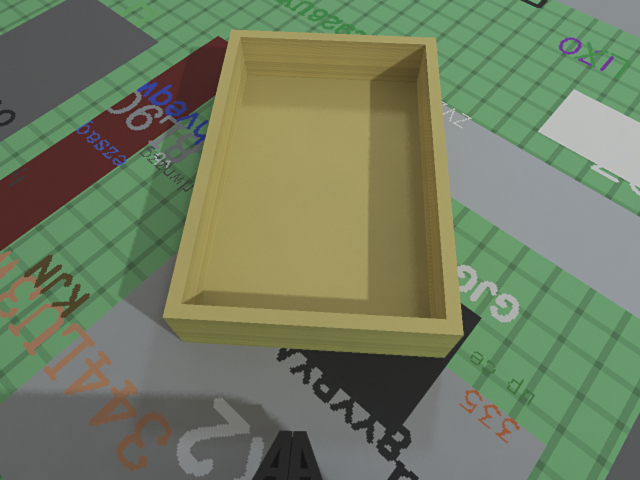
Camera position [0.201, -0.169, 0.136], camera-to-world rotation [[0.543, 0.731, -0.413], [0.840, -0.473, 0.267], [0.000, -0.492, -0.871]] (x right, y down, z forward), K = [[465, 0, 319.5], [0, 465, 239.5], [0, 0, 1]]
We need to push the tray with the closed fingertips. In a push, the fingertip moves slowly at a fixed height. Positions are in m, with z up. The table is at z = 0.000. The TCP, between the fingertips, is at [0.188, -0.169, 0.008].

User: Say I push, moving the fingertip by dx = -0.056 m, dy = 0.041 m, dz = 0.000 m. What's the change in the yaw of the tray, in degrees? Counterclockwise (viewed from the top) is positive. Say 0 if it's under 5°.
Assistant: 0
